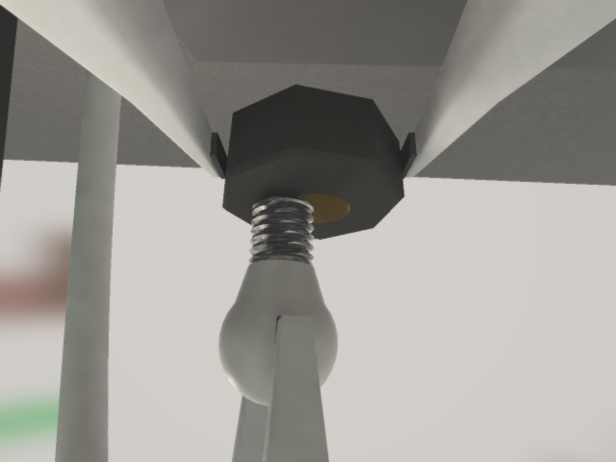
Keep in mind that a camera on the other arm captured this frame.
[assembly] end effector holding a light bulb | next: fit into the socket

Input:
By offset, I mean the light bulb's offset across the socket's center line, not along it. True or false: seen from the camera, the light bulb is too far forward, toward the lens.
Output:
True
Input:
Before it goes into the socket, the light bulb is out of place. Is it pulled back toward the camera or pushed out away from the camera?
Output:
Pulled back
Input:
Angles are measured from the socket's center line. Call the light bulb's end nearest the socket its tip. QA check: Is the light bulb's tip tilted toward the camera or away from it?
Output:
The tip is tilted 6° toward the camera.
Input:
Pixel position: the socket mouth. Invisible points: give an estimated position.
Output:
(317, 209)
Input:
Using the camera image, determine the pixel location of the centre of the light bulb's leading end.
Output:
(283, 206)
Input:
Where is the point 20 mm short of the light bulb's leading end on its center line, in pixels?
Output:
(281, 253)
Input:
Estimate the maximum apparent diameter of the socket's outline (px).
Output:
64
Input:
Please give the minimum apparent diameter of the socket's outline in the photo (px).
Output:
30
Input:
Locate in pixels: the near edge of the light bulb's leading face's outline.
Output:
(282, 195)
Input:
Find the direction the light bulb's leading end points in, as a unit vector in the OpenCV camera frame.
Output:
[0.01, -0.95, 0.32]
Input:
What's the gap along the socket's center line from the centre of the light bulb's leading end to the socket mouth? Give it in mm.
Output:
1.3 mm
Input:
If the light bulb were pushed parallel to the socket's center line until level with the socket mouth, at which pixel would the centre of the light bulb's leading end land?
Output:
(283, 204)
